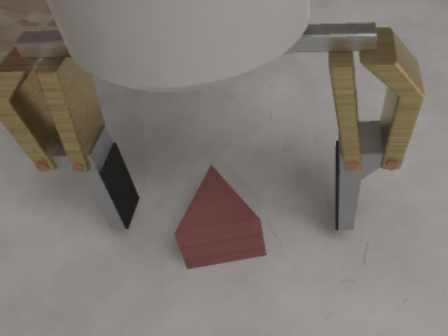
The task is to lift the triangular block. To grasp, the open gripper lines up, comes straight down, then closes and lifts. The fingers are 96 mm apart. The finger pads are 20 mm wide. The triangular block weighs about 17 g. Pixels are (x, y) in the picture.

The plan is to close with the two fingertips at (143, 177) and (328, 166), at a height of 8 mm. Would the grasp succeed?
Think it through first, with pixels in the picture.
Way in: clear.
Between the pads: nothing. They close 2 mm to the side of it.
Answer: No.
